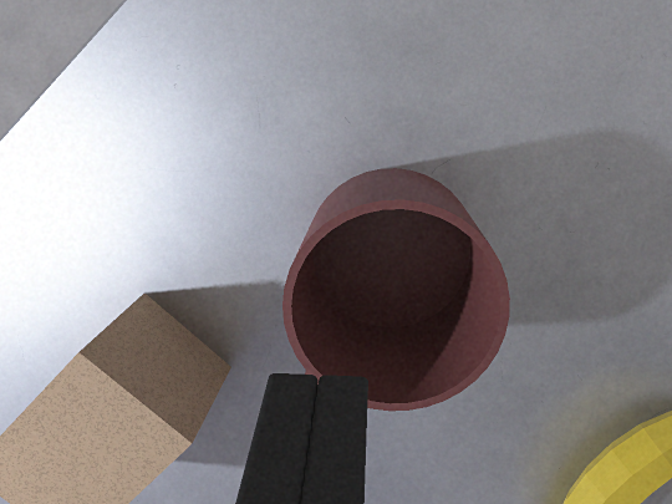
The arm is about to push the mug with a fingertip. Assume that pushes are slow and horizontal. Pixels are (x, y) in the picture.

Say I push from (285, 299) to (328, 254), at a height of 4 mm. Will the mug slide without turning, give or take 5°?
No
